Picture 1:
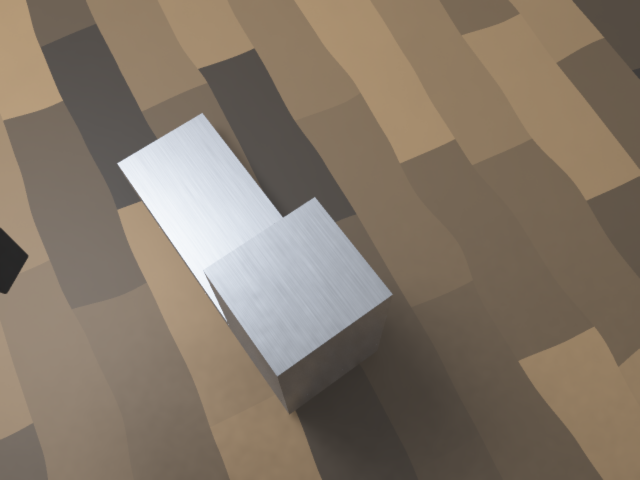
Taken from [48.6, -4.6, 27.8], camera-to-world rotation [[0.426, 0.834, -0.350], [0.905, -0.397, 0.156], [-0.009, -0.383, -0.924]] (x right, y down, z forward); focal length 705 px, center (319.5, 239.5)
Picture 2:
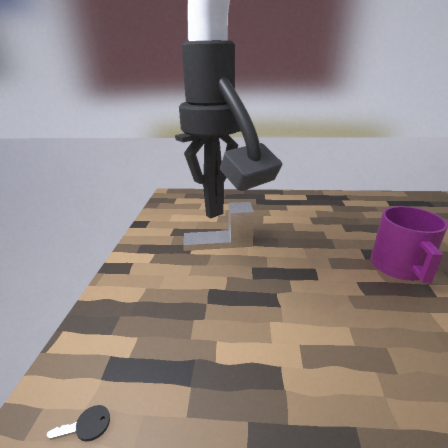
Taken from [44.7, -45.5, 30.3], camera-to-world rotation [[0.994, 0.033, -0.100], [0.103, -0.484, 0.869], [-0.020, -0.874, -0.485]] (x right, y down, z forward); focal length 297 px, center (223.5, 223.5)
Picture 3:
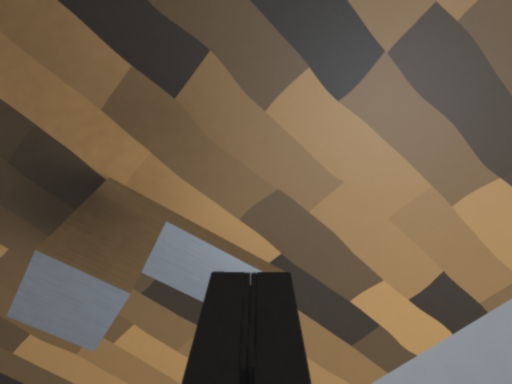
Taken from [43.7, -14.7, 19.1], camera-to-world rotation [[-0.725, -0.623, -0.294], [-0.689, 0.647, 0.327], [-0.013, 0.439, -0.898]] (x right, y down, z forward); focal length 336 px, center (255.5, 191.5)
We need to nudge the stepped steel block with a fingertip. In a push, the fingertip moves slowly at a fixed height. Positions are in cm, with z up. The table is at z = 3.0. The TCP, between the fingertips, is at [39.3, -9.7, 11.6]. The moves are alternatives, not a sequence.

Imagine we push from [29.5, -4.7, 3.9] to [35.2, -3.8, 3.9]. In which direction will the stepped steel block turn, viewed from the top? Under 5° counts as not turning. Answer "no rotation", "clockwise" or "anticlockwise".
no rotation

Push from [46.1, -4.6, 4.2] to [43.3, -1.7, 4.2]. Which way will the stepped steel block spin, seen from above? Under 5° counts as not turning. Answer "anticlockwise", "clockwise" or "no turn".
anticlockwise

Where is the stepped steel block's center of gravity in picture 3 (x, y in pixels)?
[137, 259]
